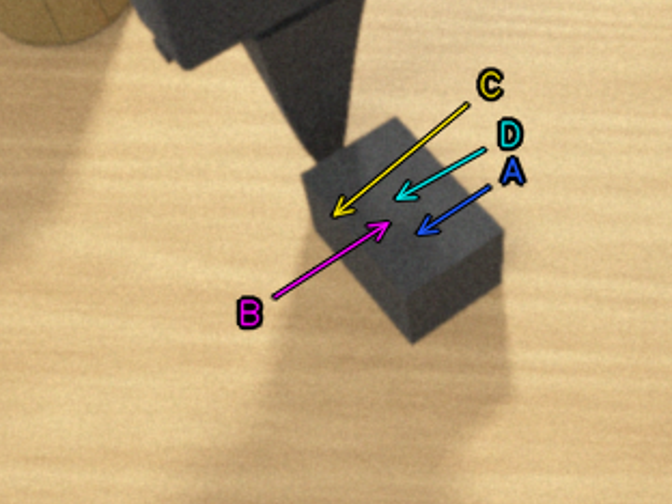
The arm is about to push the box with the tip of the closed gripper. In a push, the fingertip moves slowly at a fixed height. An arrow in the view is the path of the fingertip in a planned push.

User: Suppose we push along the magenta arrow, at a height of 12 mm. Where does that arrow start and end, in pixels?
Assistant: From (274, 296) to (387, 223)

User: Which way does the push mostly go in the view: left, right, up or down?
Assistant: right

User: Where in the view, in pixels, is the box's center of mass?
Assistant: (403, 230)

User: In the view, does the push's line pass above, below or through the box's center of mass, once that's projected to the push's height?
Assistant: Above it

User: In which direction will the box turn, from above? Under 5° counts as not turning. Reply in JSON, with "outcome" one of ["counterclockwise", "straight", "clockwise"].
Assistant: {"outcome": "clockwise"}
